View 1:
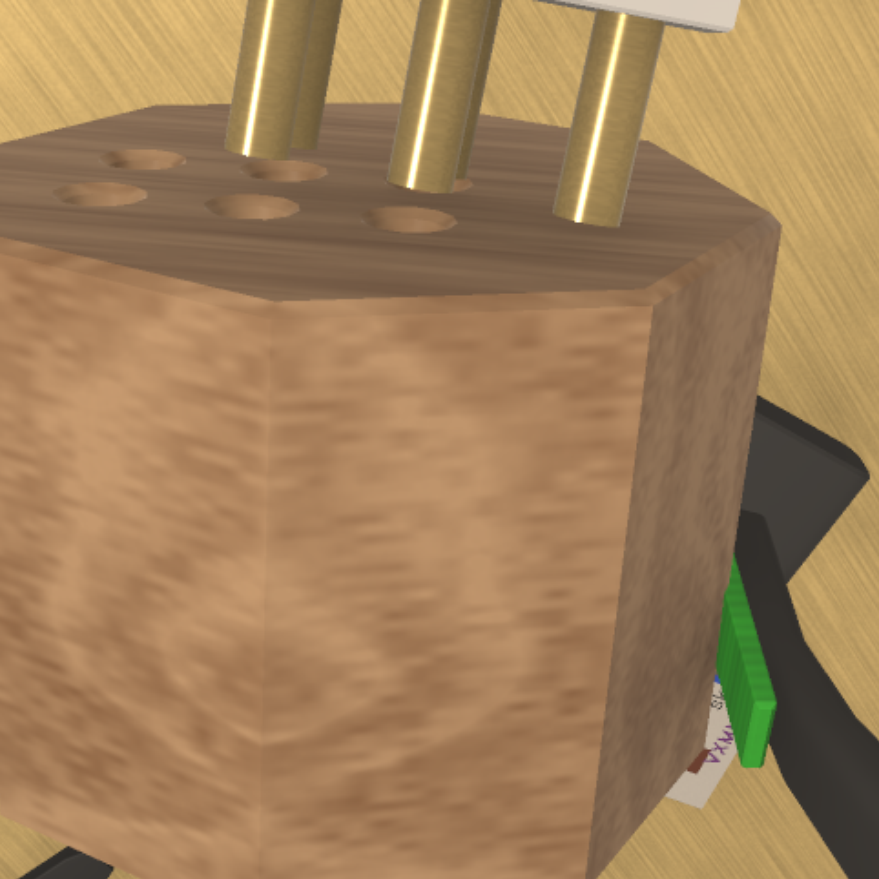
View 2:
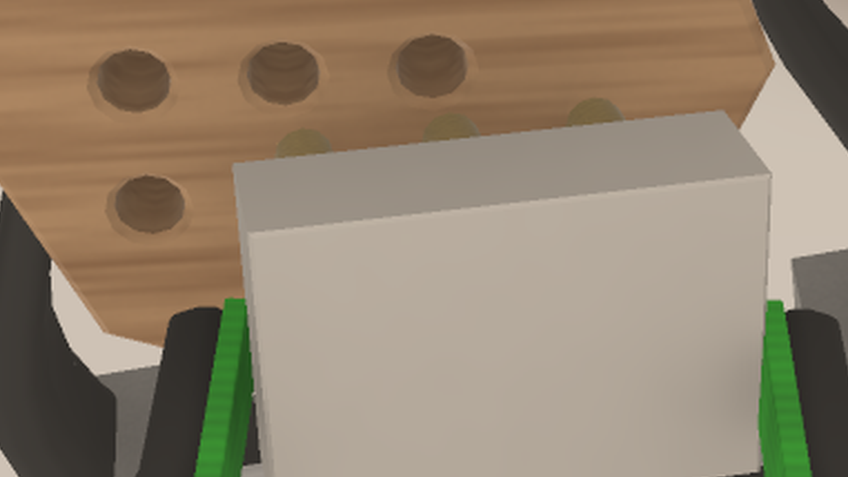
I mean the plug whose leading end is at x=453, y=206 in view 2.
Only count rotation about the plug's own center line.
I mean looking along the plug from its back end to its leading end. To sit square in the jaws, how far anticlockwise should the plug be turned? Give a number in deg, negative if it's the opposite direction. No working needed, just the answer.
-2
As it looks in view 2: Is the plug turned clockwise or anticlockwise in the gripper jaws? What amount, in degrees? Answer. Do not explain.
anticlockwise, 2°
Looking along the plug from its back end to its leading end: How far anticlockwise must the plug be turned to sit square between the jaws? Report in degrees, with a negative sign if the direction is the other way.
-2
